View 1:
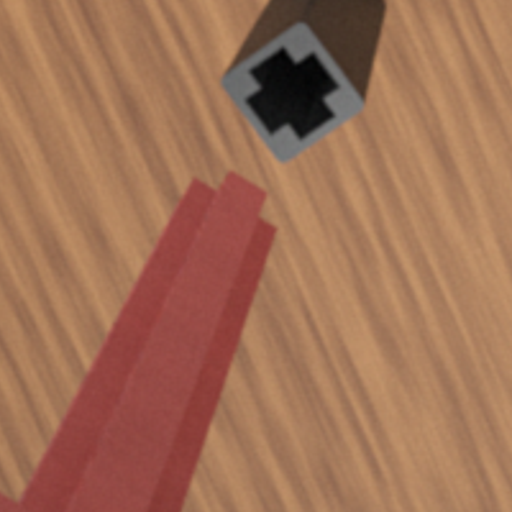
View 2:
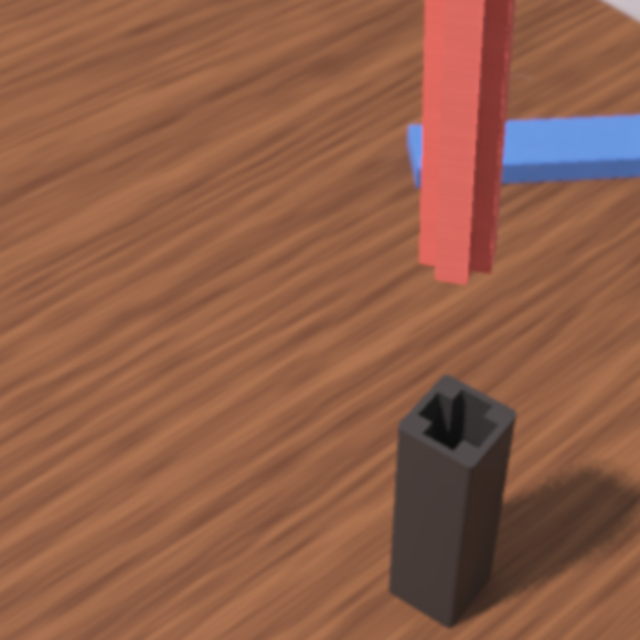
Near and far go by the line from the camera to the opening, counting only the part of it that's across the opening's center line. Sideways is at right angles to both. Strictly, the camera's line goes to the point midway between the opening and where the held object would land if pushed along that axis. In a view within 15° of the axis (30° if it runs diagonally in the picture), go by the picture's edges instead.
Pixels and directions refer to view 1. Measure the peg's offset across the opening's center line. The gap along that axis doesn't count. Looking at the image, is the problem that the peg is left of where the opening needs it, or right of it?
It's left of it.
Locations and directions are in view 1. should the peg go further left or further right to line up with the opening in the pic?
further right
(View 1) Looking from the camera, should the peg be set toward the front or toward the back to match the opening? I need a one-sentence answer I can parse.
It should be set toward the front.
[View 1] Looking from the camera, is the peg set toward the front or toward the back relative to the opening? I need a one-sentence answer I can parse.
It is set toward the back.
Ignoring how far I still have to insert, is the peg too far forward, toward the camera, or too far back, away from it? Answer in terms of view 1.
It's too far back.
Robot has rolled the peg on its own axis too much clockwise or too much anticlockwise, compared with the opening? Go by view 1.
anticlockwise
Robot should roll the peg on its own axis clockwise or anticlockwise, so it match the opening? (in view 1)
clockwise
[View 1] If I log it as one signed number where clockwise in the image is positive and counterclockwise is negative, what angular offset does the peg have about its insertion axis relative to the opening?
-22°
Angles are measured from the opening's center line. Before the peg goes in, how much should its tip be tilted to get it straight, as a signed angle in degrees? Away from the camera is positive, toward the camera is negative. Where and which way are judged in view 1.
+2°
